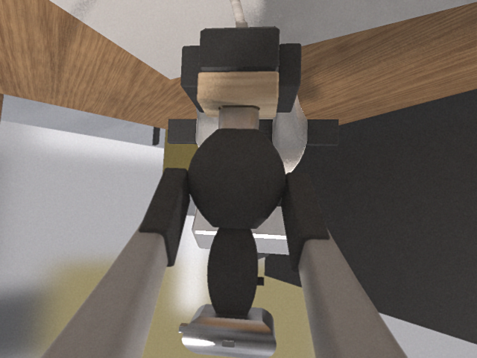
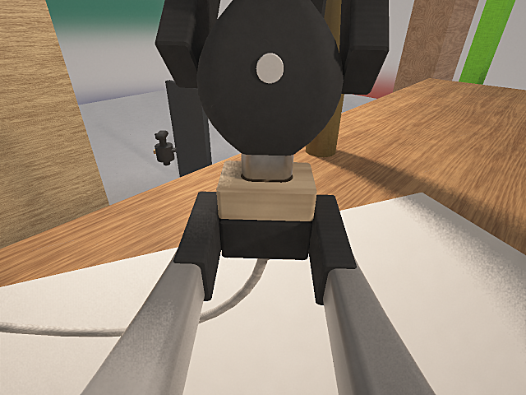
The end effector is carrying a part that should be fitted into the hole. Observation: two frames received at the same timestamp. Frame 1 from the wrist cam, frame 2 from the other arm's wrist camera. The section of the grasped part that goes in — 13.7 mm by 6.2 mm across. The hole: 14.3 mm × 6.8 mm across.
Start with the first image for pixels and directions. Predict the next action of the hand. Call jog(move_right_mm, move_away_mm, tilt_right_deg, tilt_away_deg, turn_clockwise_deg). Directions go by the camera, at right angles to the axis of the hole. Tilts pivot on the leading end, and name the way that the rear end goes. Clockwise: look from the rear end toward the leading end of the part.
jog(0.0, -0.1, 0, 0, 0)
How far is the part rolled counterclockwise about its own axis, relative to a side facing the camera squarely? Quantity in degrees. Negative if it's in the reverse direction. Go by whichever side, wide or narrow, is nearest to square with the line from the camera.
+5.4
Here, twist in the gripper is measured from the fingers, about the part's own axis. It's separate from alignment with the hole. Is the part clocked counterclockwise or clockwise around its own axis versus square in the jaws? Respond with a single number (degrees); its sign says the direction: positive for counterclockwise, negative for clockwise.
+5.5
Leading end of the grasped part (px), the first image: (239, 110)
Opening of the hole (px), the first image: (239, 108)
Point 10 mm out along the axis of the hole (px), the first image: (238, 137)
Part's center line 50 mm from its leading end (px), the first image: (233, 260)
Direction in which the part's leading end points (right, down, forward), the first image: [0.03, -1.00, 0.08]
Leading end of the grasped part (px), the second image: (266, 174)
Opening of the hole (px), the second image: (266, 175)
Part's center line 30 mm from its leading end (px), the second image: (270, 50)
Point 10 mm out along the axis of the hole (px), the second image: (267, 141)
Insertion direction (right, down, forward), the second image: [-0.01, 0.83, 0.56]
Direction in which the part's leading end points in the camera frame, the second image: [-0.01, 0.83, 0.56]
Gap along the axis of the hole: 0.6 mm
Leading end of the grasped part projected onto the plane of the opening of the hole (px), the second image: (266, 176)
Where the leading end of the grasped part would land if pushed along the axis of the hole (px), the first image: (239, 108)
